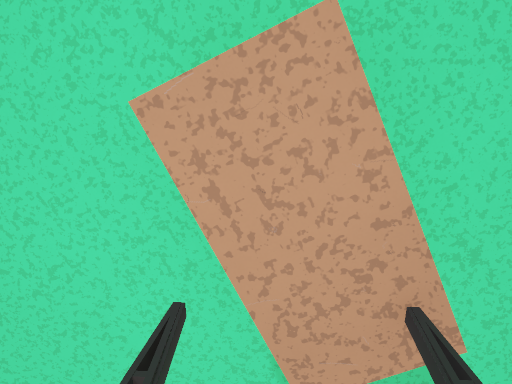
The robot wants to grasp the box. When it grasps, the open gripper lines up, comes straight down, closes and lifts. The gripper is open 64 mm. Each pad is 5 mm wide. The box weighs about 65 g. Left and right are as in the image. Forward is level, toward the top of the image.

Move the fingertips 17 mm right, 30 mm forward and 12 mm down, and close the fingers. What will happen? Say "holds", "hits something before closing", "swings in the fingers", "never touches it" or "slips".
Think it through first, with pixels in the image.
Open fingertips: (244, 199) and (463, 201)
Their height above the table: 33 mm
Way in: a finger hits the box at (240, 205).
Answer: hits something before closing
